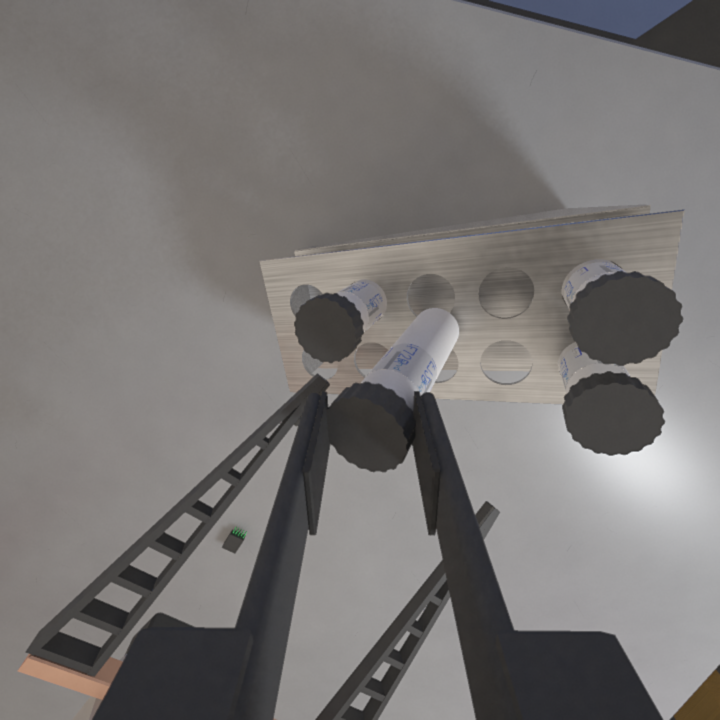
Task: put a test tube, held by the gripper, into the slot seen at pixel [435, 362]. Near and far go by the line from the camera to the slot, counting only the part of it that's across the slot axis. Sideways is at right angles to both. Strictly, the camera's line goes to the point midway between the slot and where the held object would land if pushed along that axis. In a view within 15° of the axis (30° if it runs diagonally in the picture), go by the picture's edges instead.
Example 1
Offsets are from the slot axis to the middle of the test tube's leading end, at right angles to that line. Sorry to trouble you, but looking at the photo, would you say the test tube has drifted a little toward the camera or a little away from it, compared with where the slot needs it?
toward
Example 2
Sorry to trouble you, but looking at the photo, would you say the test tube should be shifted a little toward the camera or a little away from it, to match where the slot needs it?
away
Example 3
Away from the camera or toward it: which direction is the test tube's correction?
Away from the camera.
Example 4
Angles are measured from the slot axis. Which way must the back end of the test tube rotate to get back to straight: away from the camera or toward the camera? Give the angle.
Toward the camera, 6°
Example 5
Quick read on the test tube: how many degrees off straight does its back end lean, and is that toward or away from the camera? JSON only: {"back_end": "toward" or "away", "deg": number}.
{"back_end": "away", "deg": 6}
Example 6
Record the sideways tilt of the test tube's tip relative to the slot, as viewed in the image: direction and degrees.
Right, 2°
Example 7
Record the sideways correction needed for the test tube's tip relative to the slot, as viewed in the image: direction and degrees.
Left, 2°
